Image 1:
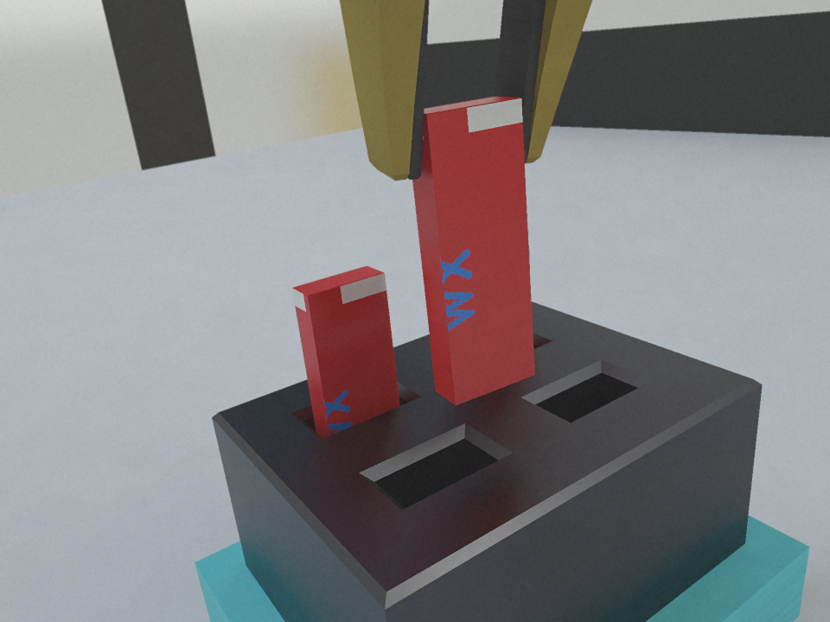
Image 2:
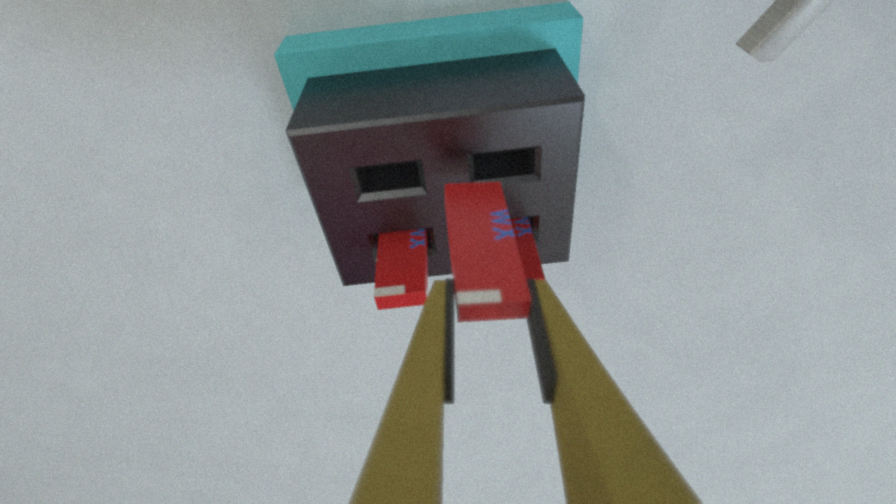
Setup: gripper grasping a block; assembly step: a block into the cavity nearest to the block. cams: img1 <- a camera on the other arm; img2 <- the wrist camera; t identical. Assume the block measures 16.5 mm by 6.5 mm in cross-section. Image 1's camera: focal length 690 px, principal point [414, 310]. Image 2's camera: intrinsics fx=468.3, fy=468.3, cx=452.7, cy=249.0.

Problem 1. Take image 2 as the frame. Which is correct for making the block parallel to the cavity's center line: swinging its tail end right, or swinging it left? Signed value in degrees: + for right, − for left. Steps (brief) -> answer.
Tip at [472, 191]
30 mm back along its center line: [484, 260]
If it were straight, that would be at [482, 259]
The difference has a component of 1.7 px right
At about 3.95 px/mm, that's 1.7 / 3.95 = 0.4 mm
Its tail end leans asin(0.4 / 30) = 1° that way, so its tip points left
Answer: -1
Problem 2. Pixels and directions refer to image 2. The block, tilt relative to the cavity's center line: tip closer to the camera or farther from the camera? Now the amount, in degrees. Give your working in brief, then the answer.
If it were straight, the block would be seen about 36° from end-on
It's seen about 36° from end-on
Its tail end leans 36 - 36 = 0°
Answer: 0 degrees
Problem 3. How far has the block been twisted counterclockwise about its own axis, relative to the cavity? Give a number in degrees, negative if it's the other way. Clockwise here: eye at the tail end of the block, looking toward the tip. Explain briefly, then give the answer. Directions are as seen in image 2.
Across its tip, its midline runs from [444, 192] to [499, 190]
Matched to the cavity, that would run from [444, 194] to [499, 188]
So it's rolled about 6° clockwise
Answer: -6
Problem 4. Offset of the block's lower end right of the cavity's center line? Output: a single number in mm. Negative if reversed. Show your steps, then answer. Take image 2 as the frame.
Tip at [472, 191], cavity at [505, 167]
Gap along the axis ≈ 11.1 mm
Pushed straight in, it lands at [468, 171]
Its miss has a component of 35.9 px left
Scale that way ≈ 3.16 px/mm
Offset = 35.9 / 3.16 = 11.4 mm
Answer: -11.4
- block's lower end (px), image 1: [485, 383]
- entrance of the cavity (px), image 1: [436, 462]
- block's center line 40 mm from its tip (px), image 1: [467, 151]
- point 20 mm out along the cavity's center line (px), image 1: [426, 358]
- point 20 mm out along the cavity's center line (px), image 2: [514, 205]
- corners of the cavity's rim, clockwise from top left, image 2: [473, 158], [536, 151], [535, 177], [475, 184]
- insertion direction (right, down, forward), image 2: [-0.06, -0.67, 0.74]
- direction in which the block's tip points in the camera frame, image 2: [-0.08, -0.67, 0.74]
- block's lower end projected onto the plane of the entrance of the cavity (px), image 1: [488, 438]
